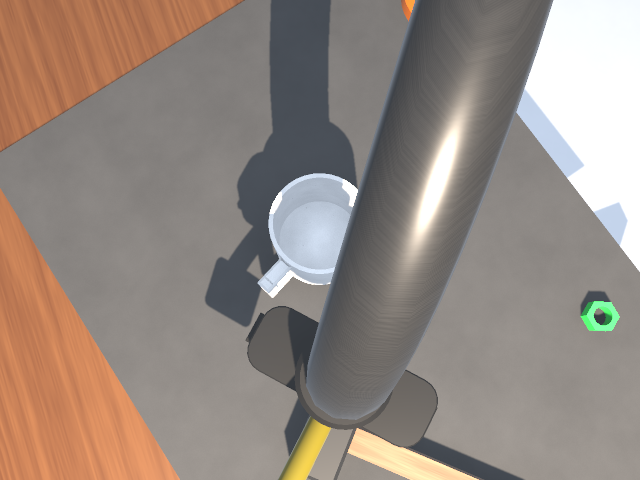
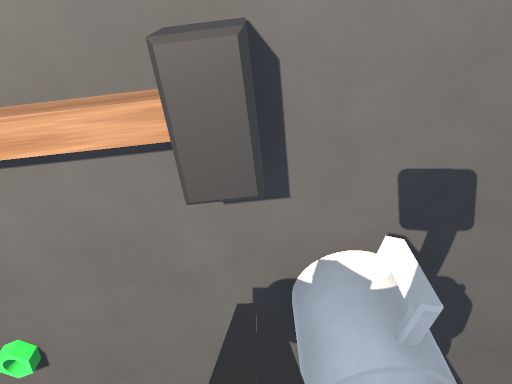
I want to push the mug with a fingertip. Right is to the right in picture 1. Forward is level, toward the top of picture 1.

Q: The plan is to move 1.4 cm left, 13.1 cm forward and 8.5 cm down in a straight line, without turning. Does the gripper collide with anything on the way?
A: Yes.
